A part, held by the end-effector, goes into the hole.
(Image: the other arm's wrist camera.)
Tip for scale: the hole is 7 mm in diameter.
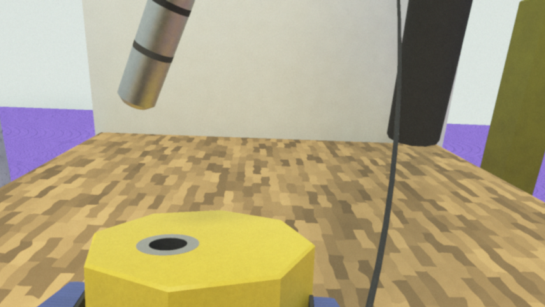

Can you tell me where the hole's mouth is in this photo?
(168, 244)

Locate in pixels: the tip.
(135, 103)

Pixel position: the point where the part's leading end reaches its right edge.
(148, 107)

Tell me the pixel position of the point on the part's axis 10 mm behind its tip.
(154, 47)

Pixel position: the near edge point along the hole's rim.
(169, 250)

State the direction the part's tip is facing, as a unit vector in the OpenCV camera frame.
[-0.44, 0.80, 0.40]

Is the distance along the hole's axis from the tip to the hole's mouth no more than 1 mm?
No

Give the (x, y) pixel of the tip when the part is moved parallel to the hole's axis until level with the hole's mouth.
(137, 248)

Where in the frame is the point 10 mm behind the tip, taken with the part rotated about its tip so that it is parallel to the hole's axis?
(133, 40)

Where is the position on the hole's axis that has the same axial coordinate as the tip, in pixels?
(167, 104)

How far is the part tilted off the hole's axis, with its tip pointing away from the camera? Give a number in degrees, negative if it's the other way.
+23.3

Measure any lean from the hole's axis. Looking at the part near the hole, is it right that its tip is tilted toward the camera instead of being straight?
No

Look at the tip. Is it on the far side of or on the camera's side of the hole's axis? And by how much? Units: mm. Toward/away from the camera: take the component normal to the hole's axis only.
Camera's side, 1.4 mm

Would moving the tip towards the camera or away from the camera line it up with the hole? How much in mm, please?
Away, 1.4 mm

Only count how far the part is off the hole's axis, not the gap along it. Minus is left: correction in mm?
5.3 mm

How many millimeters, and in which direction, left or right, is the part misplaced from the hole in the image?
5.3 mm, left

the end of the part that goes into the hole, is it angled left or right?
left

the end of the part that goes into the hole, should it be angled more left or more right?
right
